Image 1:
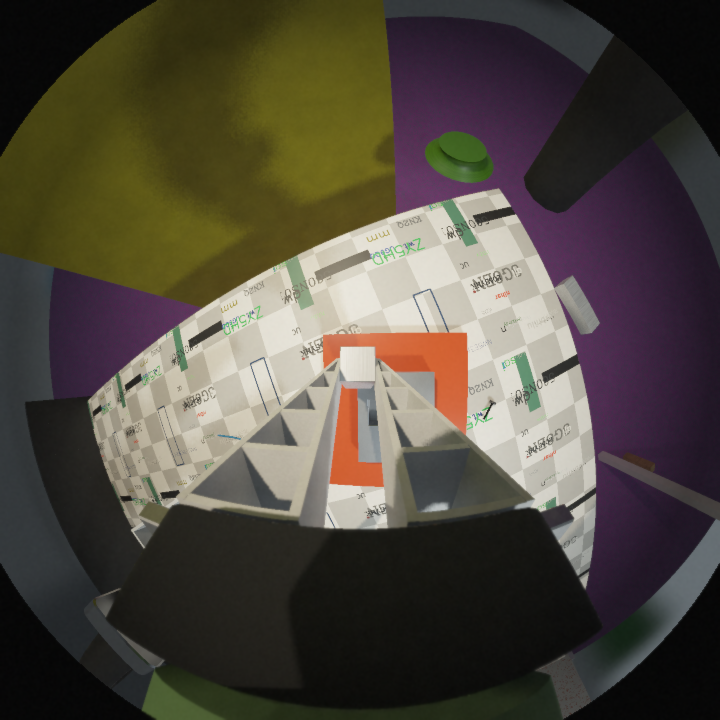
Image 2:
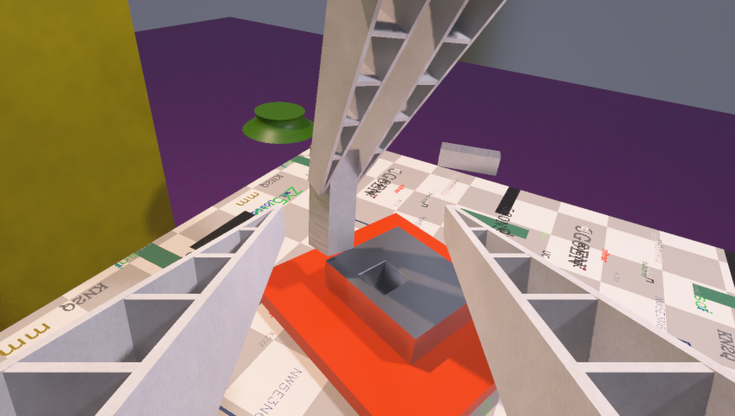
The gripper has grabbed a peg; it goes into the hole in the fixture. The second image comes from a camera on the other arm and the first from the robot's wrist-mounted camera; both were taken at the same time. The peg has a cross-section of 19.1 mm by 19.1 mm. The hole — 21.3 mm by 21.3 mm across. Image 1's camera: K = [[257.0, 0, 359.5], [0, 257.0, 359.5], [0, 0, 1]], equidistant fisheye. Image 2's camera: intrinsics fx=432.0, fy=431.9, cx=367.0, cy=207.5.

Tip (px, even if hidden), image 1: (358,376)
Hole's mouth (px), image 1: (381,413)
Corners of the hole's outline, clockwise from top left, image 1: (368,400), (394,400), (394,425), (368,425)
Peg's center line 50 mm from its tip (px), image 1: (357,366)
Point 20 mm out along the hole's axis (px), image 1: (379,418)
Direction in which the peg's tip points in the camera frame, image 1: [0.00, 0.17, 0.99]
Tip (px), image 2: (330,246)
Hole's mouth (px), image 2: (384,277)
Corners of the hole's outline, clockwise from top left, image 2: (359,274), (385,260), (410,279), (383,295)
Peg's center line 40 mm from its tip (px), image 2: (333,182)
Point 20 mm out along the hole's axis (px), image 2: (387,250)
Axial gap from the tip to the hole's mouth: 11.0 mm
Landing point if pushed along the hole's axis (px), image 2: (330,260)
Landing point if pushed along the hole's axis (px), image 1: (360,375)
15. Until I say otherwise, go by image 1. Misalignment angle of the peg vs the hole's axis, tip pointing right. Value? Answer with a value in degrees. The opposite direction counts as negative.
-7
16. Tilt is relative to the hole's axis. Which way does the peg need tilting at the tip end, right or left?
Right
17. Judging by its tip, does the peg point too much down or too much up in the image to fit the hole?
down
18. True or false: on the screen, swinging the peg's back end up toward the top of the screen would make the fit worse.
True
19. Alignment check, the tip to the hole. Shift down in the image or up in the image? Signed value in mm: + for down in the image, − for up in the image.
+30.5
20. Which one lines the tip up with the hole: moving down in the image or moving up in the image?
Down
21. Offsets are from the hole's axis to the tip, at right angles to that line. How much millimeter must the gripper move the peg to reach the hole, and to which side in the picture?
17.2 mm to the right
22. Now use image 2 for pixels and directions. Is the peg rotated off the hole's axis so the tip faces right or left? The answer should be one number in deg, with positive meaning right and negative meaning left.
+1
